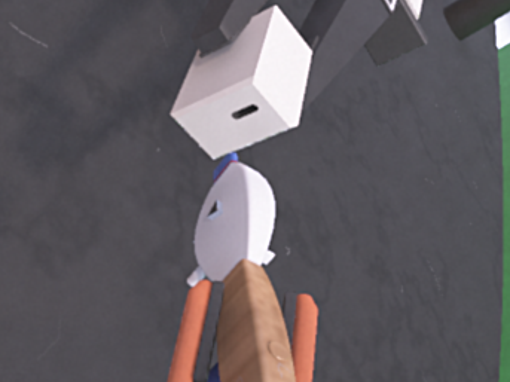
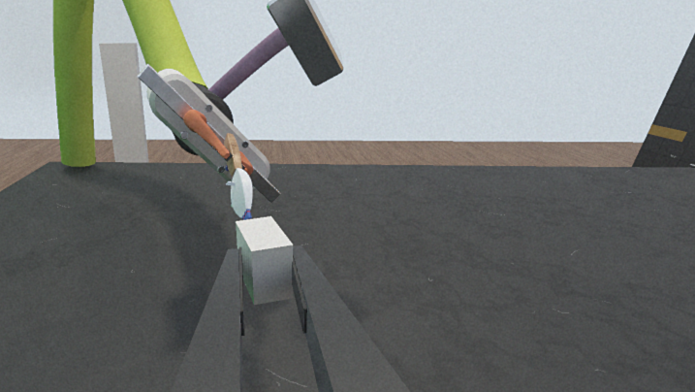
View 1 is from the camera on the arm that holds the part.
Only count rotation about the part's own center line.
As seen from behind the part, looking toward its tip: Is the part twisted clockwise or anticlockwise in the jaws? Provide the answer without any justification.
Clockwise
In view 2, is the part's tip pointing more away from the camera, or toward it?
Toward
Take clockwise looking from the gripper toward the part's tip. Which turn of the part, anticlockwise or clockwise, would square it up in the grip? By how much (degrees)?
29° anticlockwise
